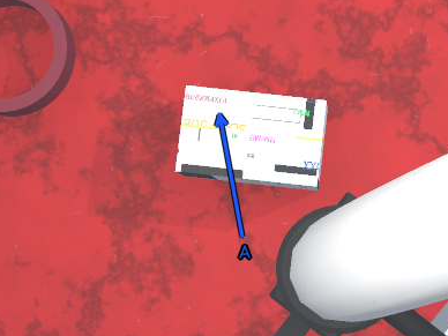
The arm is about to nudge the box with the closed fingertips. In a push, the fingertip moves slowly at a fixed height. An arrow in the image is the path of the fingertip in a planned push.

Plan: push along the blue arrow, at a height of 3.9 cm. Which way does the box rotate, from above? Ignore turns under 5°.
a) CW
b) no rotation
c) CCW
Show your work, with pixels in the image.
The push goes from (242, 235) to (219, 115).
In the image, it goes mostly up.
The center of mass is at (253, 139).
The push's line passes left of the center of mass.
Pushing up, left of the center of mass, turns it clockwise.
Answer: a
